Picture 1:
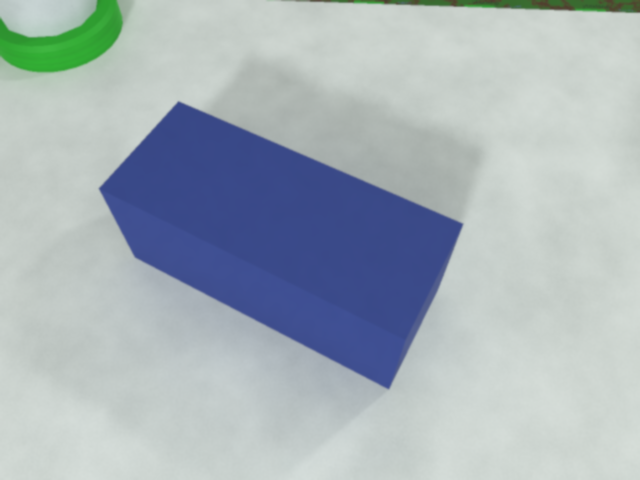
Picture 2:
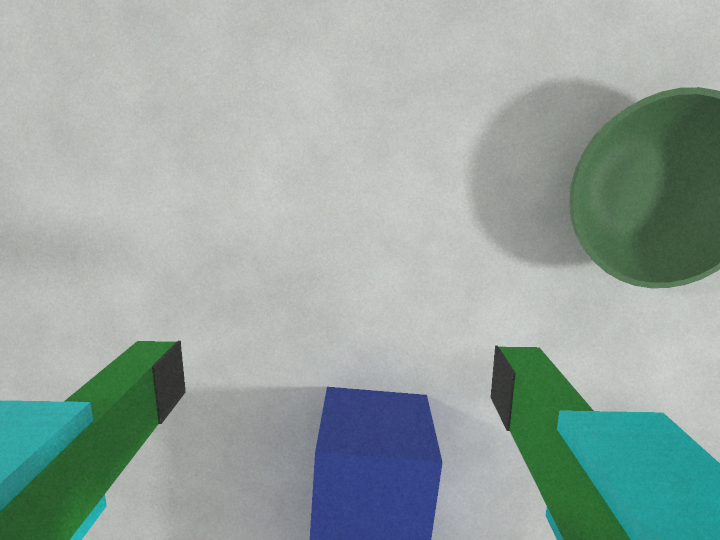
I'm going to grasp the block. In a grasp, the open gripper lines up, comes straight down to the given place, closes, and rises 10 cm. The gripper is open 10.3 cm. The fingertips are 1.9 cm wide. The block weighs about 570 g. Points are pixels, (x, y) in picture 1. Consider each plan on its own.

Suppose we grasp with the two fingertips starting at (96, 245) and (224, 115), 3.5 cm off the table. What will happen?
It swings in the fingers, since they grip too far from its center of mass.

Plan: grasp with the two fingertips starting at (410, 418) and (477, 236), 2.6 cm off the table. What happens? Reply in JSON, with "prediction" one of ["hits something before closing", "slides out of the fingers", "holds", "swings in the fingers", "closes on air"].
{"prediction": "slides out of the fingers"}

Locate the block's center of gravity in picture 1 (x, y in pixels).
(281, 242)

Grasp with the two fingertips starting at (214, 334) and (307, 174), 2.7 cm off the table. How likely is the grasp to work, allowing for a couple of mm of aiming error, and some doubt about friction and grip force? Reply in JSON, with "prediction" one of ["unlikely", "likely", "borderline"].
{"prediction": "likely"}

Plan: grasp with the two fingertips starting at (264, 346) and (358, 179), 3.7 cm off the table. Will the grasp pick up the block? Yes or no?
Yes

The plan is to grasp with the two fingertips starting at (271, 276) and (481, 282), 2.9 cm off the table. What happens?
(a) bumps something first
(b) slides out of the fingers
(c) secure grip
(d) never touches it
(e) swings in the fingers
a
